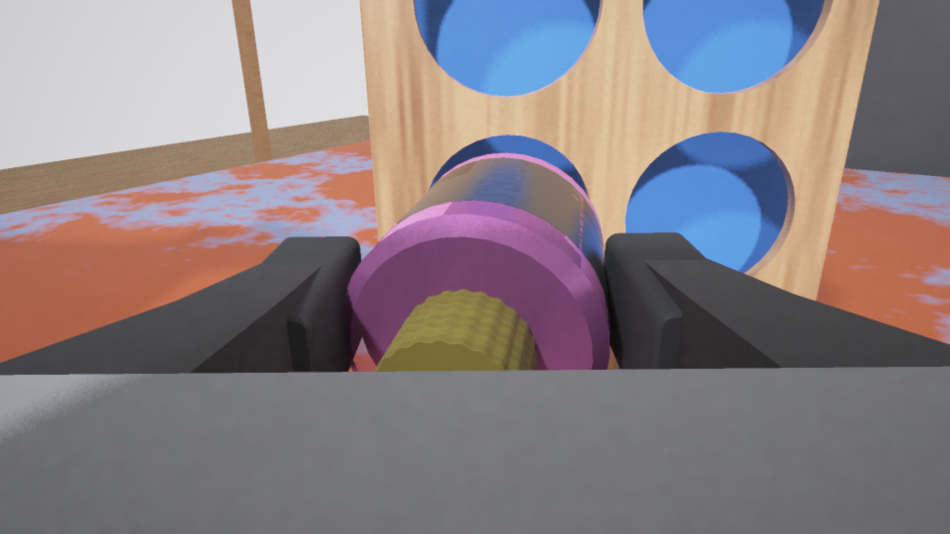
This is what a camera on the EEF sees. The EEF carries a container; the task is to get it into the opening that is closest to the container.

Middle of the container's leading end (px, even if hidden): (507, 244)
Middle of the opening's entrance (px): (507, 219)
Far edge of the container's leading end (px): (518, 317)
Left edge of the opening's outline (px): (425, 231)
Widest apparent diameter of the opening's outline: 167 px
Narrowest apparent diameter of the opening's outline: 160 px
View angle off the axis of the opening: 17°
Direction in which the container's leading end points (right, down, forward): [0.18, -0.38, 0.91]
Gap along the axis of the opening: 17.1 mm
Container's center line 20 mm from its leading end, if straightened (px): (513, 287)
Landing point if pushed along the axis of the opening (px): (504, 217)
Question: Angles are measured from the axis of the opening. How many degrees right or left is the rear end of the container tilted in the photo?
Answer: 10° left.
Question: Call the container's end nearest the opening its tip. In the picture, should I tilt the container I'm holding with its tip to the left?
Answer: Yes
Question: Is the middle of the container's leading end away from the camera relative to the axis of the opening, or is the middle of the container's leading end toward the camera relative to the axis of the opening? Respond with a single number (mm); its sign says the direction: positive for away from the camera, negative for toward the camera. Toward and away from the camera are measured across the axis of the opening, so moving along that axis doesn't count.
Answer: -0.6
